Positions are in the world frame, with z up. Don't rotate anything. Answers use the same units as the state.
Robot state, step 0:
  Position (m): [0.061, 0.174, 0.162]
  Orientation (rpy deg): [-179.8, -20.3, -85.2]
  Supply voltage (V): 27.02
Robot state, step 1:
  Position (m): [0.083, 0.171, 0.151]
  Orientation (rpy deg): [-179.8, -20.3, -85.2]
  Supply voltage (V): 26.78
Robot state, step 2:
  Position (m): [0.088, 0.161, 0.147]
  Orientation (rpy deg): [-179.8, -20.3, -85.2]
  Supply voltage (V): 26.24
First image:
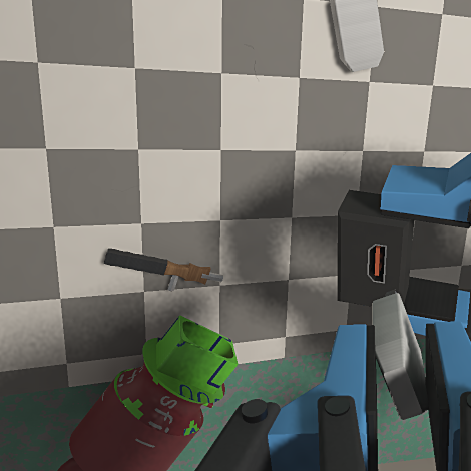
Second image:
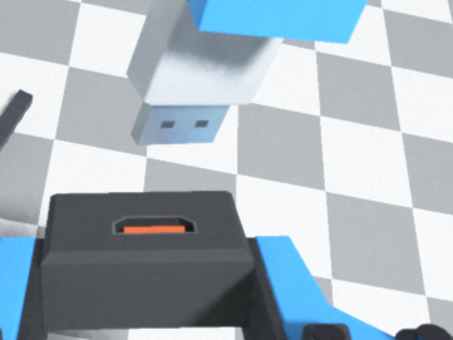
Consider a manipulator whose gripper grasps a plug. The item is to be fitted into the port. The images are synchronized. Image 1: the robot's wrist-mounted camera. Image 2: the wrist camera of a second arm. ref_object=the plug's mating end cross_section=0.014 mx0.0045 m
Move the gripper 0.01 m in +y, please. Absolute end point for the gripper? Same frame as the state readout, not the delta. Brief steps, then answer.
Now at [0.088, 0.161, 0.147]
Move by [0.000, 0.010, 0.000]
x: 0.088 + 0.000 = 0.088
y: 0.161 + 0.010 = 0.171
z: 0.147 + 0.000 = 0.147
Answer: [0.088, 0.171, 0.147]
